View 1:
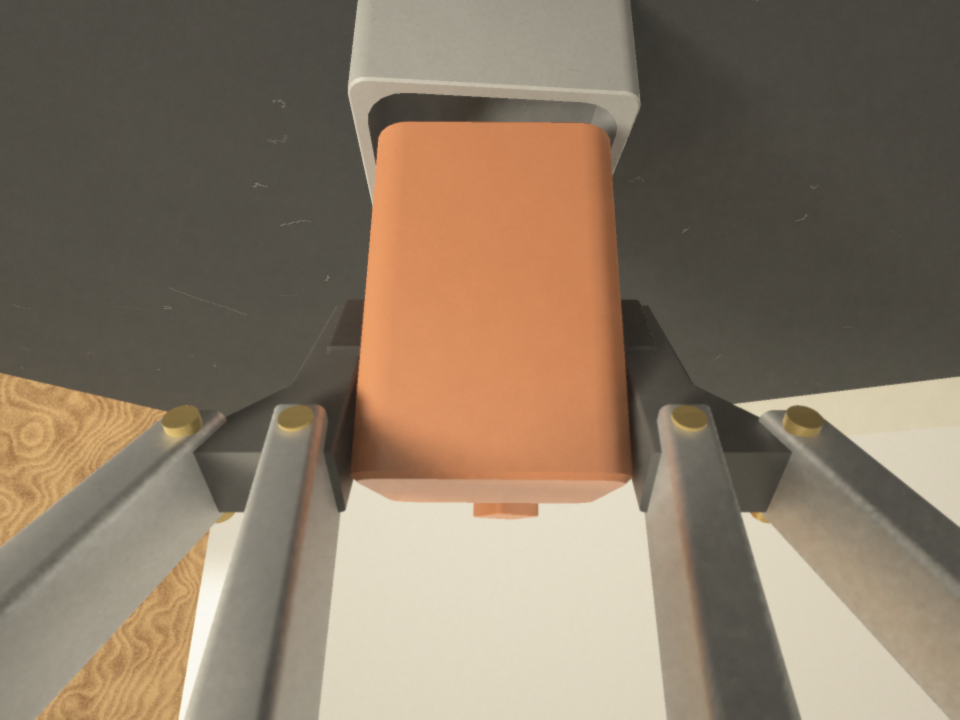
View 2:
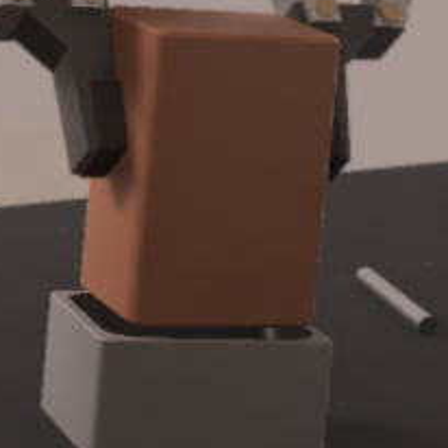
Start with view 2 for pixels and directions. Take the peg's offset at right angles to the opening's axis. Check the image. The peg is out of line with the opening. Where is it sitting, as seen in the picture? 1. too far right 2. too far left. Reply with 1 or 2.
1
